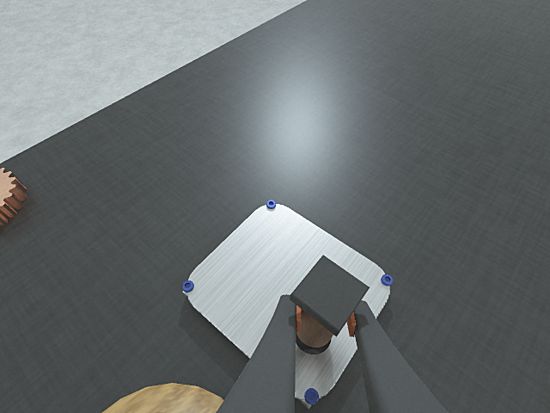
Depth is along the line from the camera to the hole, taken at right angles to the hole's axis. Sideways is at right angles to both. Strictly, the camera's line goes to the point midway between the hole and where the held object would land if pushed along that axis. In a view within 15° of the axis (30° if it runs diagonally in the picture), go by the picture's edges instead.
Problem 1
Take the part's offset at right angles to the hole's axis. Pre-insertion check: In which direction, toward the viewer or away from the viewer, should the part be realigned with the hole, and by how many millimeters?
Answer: Toward the viewer, 0.8 mm

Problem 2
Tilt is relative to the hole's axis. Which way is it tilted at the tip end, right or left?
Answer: left

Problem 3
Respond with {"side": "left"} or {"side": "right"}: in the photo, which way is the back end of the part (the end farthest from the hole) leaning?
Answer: {"side": "right"}

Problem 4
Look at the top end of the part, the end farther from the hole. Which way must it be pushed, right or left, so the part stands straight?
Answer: Left
